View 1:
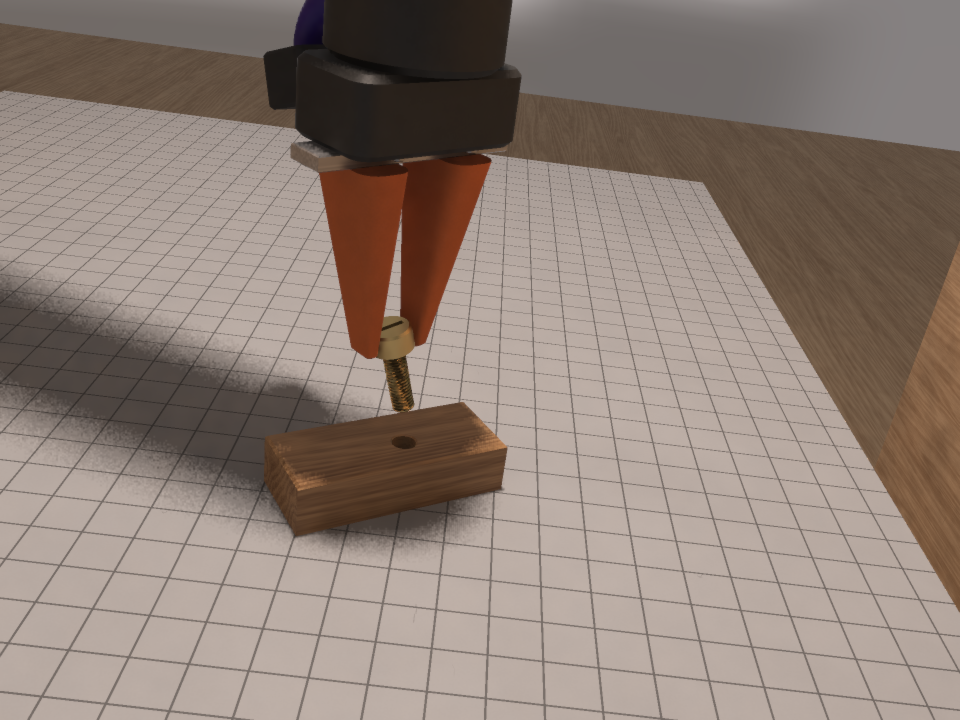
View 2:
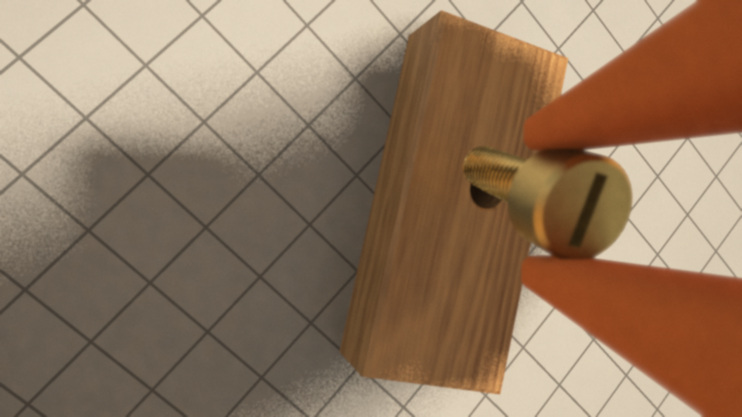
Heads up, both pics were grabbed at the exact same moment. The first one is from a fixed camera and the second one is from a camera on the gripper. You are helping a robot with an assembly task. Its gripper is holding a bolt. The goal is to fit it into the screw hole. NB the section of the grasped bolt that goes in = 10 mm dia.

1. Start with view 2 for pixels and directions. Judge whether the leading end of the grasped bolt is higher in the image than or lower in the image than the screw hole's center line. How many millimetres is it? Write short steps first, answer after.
Tip at (480, 165), screw hole at (488, 189)
Gap along the axis ≈ 11.4 mm
Pushed straight in, it lands at (458, 168)
Its miss has a component of 23.1 px toward the top of the picture
Scale that way ≈ 3.78 px/mm
Offset = 23.1 / 3.78 = 6.1 mm
Answer: 6.1 mm higher
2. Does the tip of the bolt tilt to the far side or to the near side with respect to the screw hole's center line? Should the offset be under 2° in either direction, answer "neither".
far side
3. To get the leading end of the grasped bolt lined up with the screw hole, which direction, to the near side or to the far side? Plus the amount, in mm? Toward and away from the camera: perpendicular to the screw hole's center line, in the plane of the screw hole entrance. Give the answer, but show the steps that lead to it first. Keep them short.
View 2: tip at (480, 165), screw hole at (488, 189)
View 1: tip at (403, 406), screw hole at (404, 441)
Let g be the gap along the axis, d the offset away from view 2's camera, and s the offset downward in view 2
s ≈ -6.1 mm
In view 2 it looks -1.7 mm out along the axis: 0.51 g + 0.86 d + 0.04 s = -1.7
In view 1 it looks 15.2 mm out along the axis: 0.84 g - 0.38 d - 0.39 s = 15.2
Solving: g = 11.4 mm, d = -8.5 mm
Answer: 8.5 mm to the far side
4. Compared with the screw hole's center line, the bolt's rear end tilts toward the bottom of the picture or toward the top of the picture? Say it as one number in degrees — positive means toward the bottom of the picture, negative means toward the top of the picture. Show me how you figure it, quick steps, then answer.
Tip at (480, 165)
30 mm back along its center line: (550, 195)
If it were straight, that would be at (562, 156)
The difference has a component of 38.2 px toward the bottom of the picture
At about 5.35 px/mm, that's 38.2 / 5.35 = 7.1 mm
Its rear end leans asin(7.1 / 30) = 14° that way, so its tip points toward the top of the picture
Answer: 14
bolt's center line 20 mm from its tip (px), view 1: (396, 368)
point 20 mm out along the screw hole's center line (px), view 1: (408, 401)
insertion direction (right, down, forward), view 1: [-0.12, 0.88, 0.46]
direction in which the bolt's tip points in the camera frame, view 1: [0.10, 0.82, 0.56]
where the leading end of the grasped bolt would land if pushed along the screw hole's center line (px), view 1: (401, 428)
